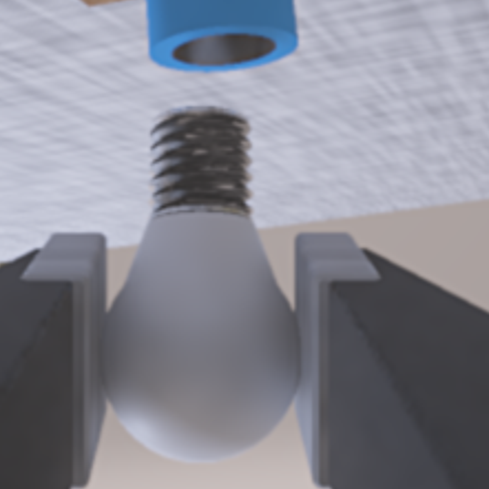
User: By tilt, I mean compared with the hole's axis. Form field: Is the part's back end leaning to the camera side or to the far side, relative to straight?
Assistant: The back end leans 6° to the camera side.
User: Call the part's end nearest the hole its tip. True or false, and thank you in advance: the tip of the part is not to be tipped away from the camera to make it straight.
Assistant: True
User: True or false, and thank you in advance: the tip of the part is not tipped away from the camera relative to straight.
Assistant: False
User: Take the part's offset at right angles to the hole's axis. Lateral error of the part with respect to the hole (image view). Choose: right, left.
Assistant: Left
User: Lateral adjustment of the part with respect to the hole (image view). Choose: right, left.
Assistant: Right
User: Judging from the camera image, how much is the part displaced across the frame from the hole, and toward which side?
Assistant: 3.4 mm toward the left
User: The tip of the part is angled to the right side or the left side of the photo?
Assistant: It is angled to the right side.
